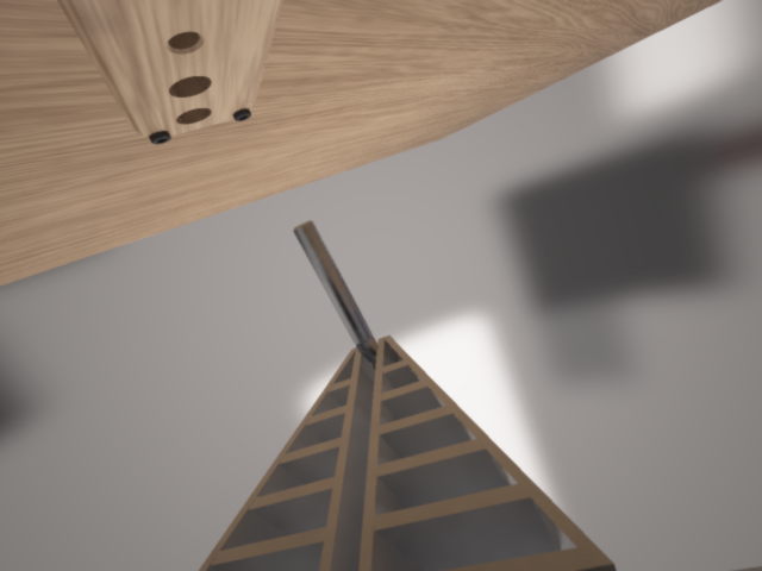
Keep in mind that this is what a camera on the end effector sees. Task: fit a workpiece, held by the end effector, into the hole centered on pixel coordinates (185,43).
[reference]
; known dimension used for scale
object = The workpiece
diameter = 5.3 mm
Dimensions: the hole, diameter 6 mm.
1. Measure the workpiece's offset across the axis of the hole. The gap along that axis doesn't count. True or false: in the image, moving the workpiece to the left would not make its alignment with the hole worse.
True
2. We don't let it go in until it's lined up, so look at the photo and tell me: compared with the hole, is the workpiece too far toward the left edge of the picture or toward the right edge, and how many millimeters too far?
Toward the right edge, 5.4 mm
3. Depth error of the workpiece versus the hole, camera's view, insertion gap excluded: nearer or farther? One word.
farther
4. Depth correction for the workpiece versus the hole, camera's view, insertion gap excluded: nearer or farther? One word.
nearer
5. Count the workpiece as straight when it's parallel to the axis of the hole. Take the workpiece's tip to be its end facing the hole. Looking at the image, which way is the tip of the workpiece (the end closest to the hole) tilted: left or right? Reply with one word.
left
